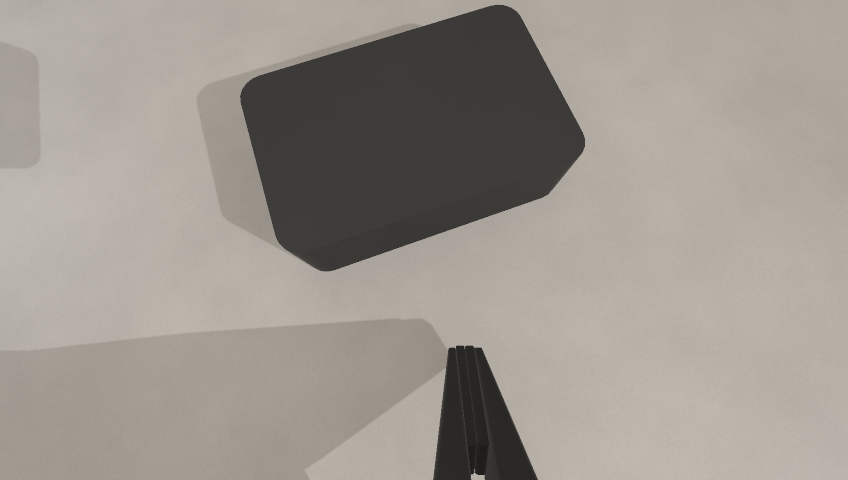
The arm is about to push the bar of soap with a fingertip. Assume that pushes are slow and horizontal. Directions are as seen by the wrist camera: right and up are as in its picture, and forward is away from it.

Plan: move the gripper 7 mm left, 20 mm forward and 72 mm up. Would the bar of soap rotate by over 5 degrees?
Yes

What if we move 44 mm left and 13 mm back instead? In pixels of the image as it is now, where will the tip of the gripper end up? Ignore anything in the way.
[297, 375]
